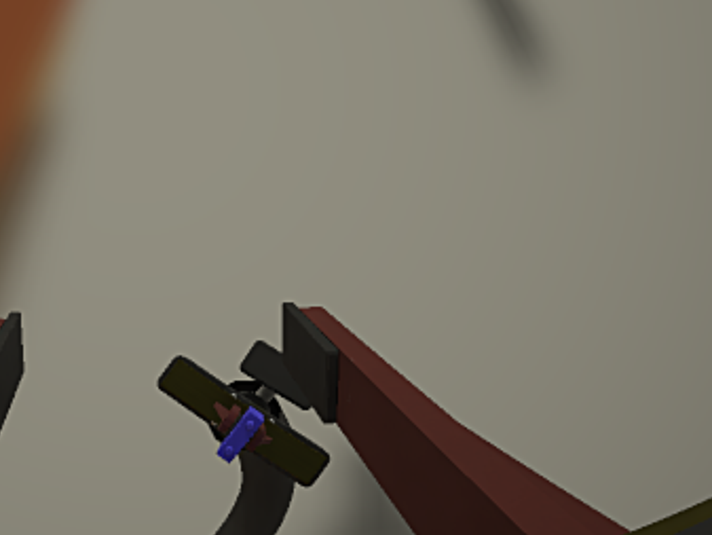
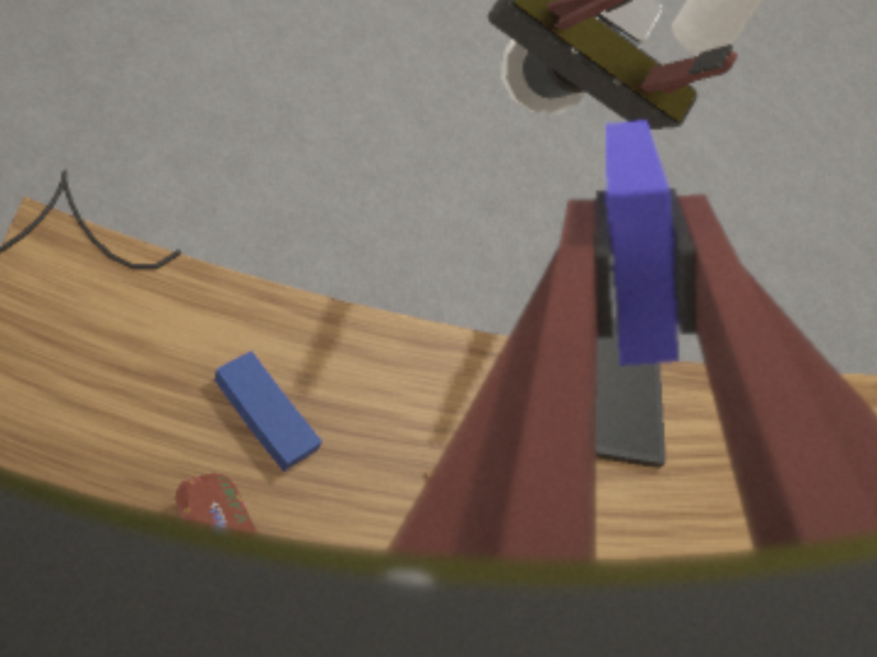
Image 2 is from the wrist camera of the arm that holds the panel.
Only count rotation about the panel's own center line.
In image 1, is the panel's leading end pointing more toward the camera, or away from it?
toward
